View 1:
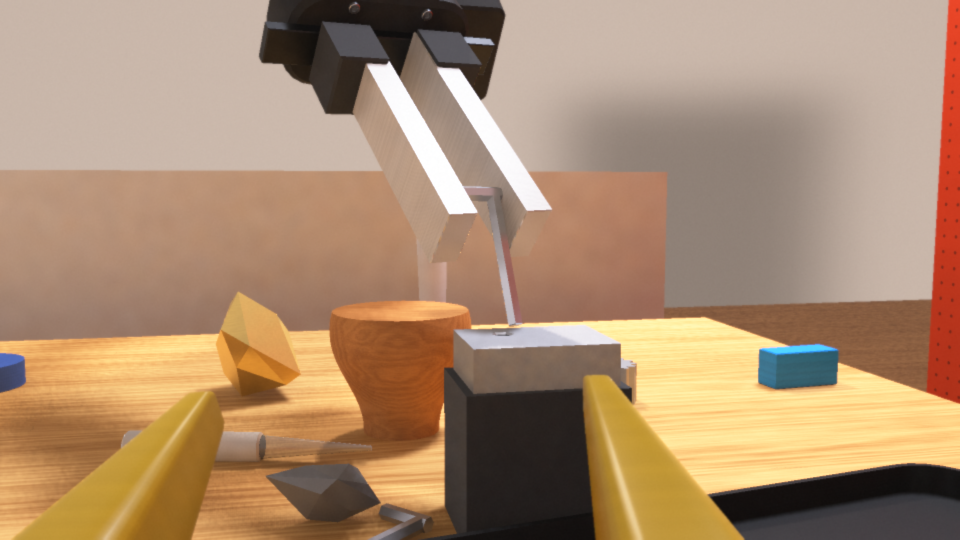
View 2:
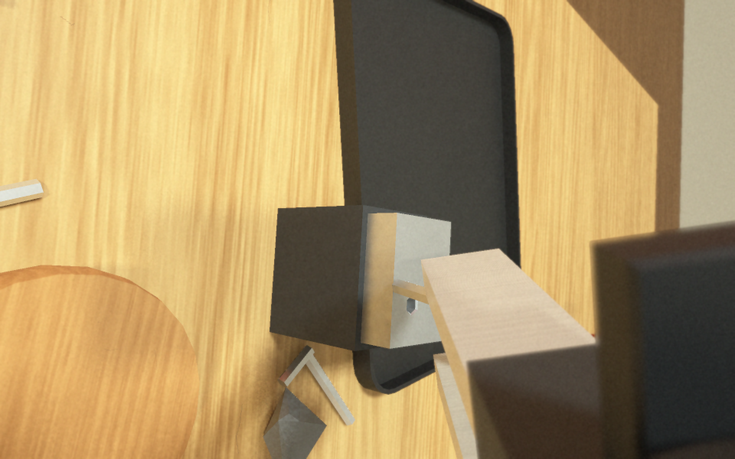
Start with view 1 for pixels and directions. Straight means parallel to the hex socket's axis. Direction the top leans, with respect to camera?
Away from the camera.

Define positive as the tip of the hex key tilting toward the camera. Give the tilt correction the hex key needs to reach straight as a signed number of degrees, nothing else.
-19

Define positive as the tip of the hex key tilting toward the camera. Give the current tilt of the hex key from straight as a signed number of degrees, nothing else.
19

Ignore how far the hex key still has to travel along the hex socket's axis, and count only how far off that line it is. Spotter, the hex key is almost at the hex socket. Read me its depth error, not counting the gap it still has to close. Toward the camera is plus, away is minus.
-12 mm

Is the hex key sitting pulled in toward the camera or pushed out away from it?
Pushed out away from the camera, 12 mm.

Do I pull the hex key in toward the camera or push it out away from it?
Pull it in toward the camera, 12 mm.

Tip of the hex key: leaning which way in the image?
Right

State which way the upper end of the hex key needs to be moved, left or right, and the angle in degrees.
Right, 10 degrees

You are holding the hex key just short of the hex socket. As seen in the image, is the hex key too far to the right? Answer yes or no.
Yes

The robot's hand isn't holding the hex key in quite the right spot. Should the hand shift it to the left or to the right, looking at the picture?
It should shift it to the left.
